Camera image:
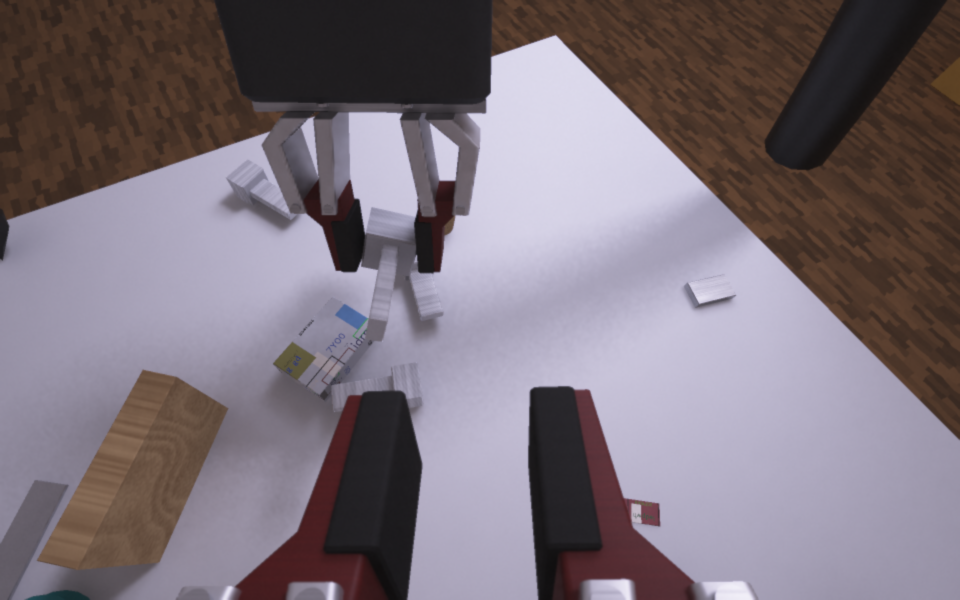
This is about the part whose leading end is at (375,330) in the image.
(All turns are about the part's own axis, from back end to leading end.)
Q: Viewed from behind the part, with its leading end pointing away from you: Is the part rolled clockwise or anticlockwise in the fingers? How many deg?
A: Anticlockwise, 16°
